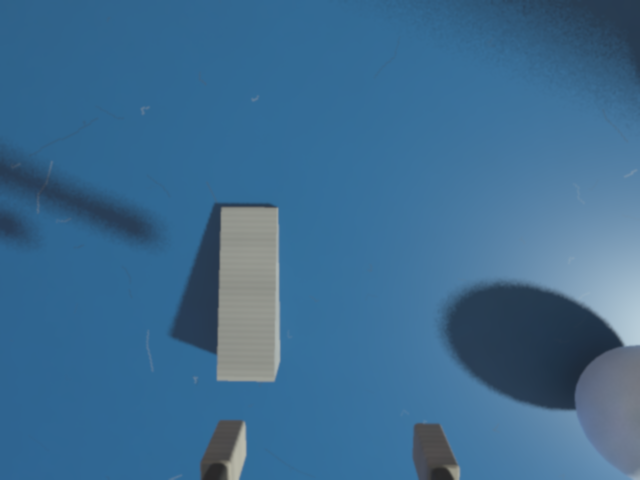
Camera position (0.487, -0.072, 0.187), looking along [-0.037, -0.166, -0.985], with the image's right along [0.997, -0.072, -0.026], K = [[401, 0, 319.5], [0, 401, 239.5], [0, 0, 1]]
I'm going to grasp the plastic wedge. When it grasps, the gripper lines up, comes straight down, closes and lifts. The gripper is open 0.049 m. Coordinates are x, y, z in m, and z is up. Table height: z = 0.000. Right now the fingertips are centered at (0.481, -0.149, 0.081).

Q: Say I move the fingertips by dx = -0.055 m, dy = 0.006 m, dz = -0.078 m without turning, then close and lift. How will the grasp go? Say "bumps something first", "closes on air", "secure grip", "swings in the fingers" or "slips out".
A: bumps something first

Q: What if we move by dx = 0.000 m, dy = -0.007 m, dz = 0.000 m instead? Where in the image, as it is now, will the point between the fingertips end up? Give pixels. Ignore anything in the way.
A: (330, 461)

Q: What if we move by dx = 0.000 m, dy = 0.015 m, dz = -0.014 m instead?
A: (325, 368)

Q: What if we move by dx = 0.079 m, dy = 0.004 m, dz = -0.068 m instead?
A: (503, 324)
